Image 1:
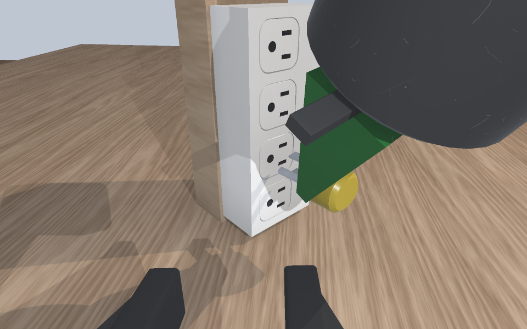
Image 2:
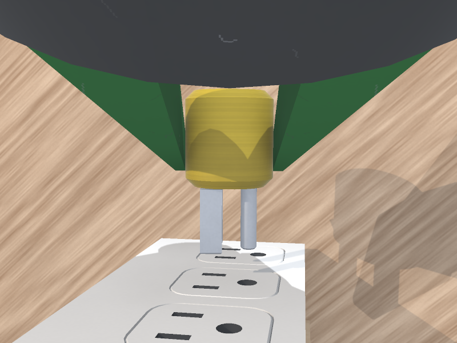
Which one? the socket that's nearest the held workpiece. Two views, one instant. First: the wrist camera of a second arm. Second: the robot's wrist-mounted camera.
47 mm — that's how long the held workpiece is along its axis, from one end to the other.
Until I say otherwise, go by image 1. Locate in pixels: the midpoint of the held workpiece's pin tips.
[286, 166]
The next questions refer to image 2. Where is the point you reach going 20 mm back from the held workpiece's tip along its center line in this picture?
[229, 182]
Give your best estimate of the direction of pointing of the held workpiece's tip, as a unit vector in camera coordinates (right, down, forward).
[0.00, 1.00, 0.09]
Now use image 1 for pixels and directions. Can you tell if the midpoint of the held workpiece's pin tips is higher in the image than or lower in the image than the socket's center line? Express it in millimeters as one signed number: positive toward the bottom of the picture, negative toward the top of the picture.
3.1
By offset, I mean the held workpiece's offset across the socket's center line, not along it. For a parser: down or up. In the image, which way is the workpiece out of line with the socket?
down
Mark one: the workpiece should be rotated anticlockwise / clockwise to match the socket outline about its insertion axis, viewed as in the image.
clockwise
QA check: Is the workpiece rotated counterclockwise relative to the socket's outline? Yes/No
Yes
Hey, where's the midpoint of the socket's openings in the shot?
[277, 156]
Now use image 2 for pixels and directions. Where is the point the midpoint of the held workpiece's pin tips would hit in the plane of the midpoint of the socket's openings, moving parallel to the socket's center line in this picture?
[228, 277]
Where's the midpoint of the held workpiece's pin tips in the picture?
[228, 248]
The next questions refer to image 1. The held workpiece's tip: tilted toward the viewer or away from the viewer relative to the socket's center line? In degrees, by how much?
1° away
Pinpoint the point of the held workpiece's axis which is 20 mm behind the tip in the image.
[310, 177]
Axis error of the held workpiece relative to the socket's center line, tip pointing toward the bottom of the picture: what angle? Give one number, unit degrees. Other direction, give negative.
1
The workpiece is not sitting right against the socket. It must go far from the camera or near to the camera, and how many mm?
Near to the camera, by 2.4 mm.
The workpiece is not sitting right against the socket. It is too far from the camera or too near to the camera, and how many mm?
Too far from the camera, by 2.4 mm.
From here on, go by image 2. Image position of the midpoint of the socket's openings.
[227, 281]
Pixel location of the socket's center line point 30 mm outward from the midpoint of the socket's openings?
[227, 179]
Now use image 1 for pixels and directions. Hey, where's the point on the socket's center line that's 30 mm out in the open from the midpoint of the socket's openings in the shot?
[311, 172]
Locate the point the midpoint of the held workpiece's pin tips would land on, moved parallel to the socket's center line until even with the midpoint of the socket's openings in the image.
[277, 161]
